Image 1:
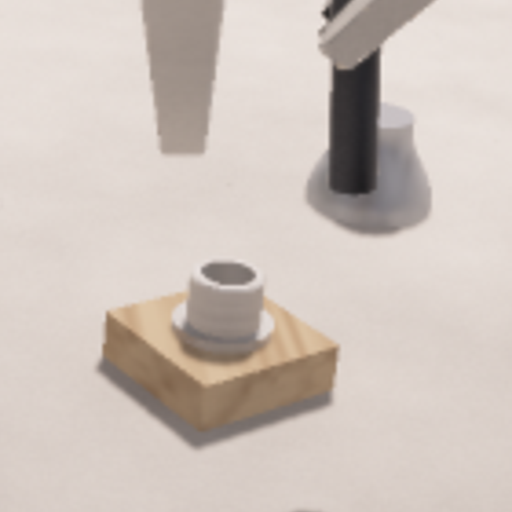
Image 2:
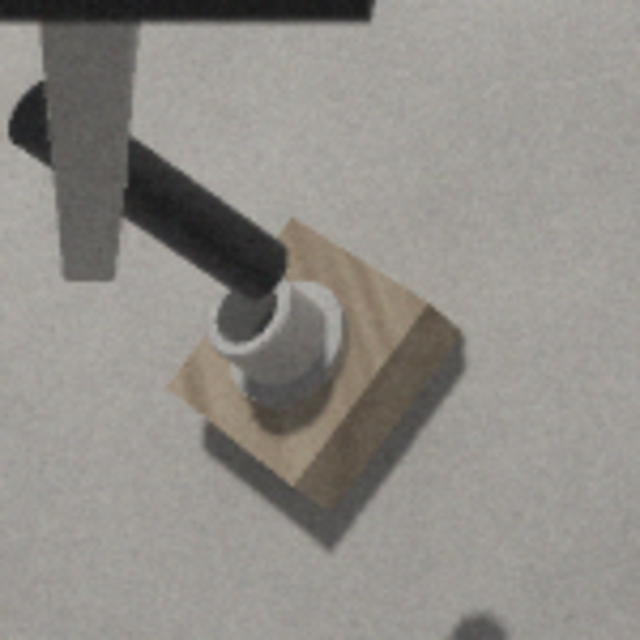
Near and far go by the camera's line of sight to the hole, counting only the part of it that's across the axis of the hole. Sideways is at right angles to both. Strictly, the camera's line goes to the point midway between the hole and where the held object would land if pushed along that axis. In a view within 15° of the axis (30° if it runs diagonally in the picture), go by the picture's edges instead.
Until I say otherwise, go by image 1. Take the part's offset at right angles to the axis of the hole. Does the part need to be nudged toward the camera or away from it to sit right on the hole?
Away from it
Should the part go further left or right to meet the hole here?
left
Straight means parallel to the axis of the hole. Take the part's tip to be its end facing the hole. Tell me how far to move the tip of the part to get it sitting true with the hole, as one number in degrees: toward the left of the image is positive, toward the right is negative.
6°
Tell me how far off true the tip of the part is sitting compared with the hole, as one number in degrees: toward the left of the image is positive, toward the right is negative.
-6°
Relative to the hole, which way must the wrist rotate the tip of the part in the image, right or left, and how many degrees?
Left, 6 degrees
